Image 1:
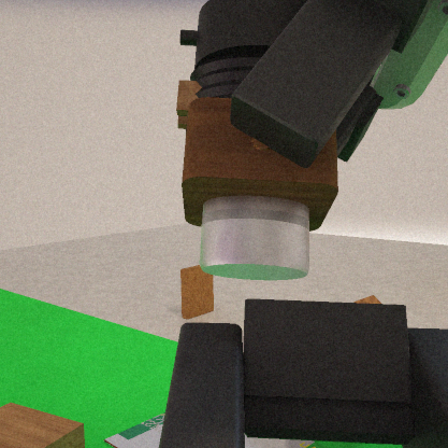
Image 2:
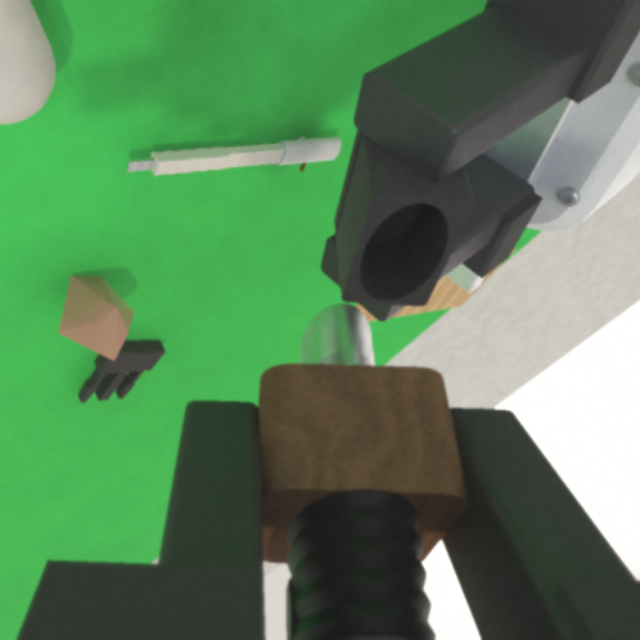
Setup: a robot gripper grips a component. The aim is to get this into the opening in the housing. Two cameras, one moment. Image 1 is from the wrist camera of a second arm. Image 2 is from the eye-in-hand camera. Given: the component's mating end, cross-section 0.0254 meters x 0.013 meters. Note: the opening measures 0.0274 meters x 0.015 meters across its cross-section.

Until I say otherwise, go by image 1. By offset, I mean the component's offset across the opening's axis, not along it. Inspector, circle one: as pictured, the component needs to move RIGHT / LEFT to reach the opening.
Right
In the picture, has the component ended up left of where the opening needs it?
Yes
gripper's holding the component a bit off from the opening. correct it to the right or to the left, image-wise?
to the right
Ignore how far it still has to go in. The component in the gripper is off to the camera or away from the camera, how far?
Away from the camera, 10 mm.
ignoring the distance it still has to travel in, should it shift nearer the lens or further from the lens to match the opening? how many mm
nearer the lens, 10 mm
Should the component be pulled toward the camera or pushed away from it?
pulled
